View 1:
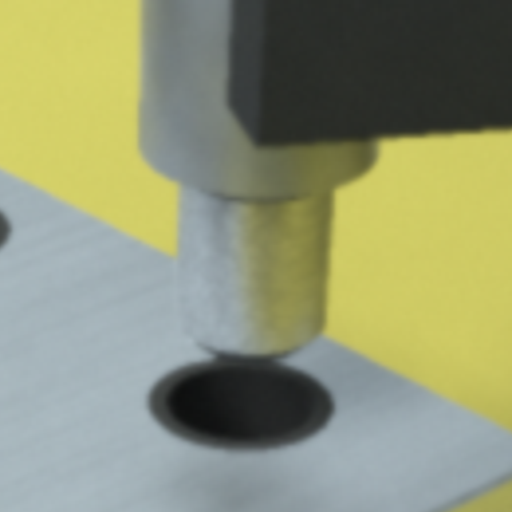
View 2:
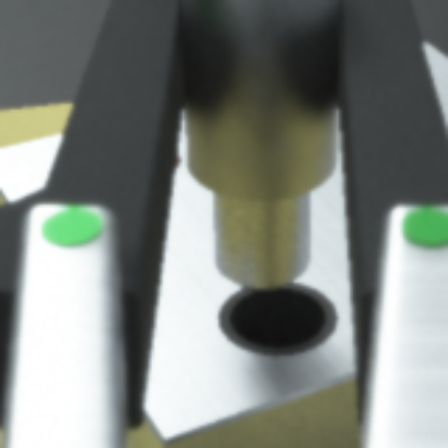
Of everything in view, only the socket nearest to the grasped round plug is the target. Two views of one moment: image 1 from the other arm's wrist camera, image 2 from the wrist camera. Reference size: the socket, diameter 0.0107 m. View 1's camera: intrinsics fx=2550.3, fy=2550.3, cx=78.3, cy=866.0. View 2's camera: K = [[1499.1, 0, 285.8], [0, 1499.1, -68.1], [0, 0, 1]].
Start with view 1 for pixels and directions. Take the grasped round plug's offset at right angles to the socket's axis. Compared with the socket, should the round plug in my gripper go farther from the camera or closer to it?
It should go farther from the camera.
